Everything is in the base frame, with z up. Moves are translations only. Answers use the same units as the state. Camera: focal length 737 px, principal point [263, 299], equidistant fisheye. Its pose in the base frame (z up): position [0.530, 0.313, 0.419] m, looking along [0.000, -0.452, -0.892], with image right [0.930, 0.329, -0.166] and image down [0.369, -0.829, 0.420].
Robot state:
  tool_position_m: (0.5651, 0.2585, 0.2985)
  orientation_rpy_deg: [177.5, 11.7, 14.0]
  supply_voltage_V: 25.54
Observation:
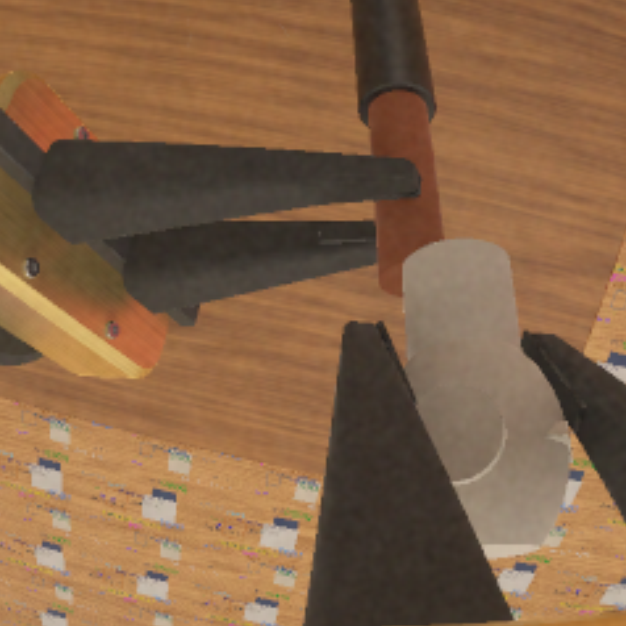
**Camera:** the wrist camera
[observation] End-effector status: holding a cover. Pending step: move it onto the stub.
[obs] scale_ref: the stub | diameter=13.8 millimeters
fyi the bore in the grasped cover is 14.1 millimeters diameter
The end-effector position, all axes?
(0.5651, 0.2585, 0.2985)
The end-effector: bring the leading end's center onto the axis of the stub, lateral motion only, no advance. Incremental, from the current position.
(-0.0046, -0.0086, -0.0038)
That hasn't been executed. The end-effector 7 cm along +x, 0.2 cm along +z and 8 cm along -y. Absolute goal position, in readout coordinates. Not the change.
(0.6351, 0.1785, 0.3005)
